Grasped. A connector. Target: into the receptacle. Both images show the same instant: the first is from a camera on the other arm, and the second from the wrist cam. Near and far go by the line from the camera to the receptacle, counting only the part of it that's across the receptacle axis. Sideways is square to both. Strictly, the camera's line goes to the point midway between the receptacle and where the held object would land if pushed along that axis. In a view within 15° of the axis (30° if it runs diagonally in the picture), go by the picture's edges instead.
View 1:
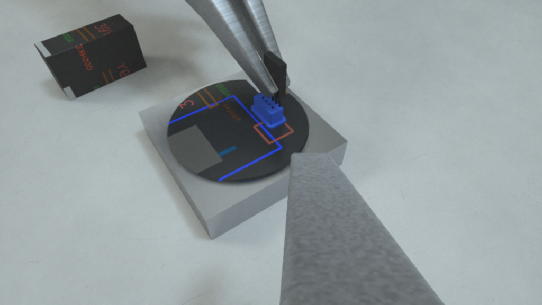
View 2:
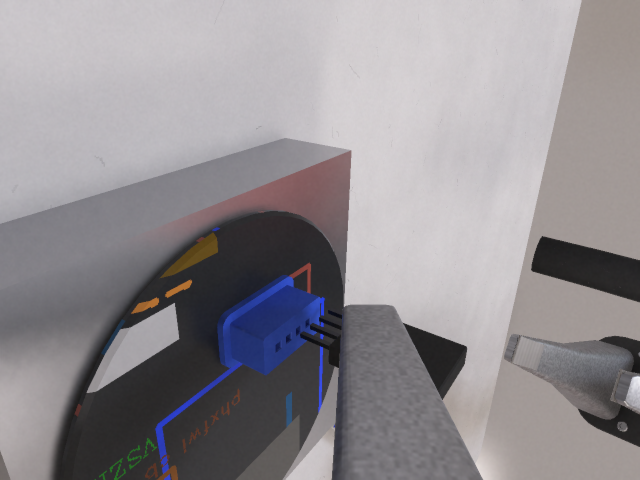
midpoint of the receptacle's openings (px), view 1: (268, 102)
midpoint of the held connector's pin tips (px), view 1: (274, 102)
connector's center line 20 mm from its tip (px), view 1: (274, 74)
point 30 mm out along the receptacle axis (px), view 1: (267, 60)
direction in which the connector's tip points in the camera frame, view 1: [0.00, 0.64, 0.77]
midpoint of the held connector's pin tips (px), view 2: (315, 322)
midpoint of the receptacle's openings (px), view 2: (294, 334)
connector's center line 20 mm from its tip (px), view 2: (399, 356)
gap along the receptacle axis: 0.27 cm
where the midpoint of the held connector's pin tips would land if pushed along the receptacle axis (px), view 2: (305, 317)
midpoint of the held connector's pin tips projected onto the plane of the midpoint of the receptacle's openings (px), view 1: (274, 105)

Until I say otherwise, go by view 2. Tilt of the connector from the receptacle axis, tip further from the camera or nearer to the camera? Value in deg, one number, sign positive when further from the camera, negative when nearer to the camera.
0.0

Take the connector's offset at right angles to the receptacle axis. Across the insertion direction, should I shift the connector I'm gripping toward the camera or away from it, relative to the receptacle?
I should shift it toward the camera.
